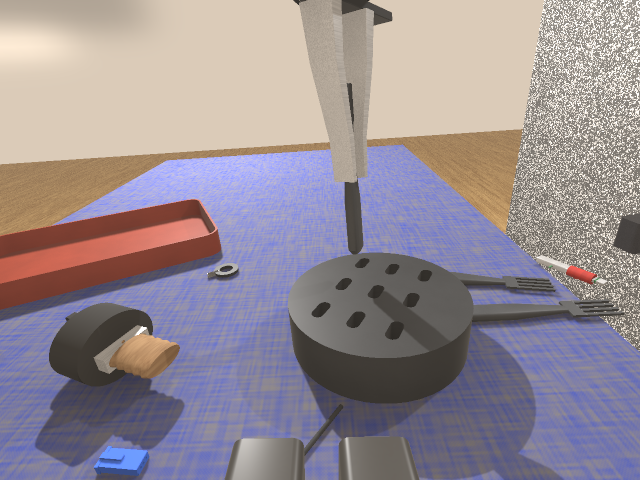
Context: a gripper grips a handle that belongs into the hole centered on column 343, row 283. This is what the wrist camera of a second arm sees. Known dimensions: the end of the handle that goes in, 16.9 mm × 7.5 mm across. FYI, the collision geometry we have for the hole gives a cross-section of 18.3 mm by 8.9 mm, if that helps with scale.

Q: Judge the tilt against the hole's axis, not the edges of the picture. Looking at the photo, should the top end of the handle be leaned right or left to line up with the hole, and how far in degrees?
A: Right, 2°
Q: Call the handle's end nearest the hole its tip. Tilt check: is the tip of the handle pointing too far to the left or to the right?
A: right
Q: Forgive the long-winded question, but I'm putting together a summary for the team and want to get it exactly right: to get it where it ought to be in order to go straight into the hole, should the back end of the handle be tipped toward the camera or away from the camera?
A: Toward
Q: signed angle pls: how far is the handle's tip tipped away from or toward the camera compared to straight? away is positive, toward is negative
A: -6°
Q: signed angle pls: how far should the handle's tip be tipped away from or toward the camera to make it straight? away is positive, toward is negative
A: +6°
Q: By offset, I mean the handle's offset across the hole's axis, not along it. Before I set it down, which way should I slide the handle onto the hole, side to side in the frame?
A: Left
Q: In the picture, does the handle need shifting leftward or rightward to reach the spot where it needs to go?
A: It needs shifting leftward.
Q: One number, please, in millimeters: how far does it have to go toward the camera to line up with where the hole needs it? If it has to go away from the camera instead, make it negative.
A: +9.3 mm
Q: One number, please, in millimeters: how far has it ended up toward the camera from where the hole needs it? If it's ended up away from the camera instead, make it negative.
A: -9.3 mm
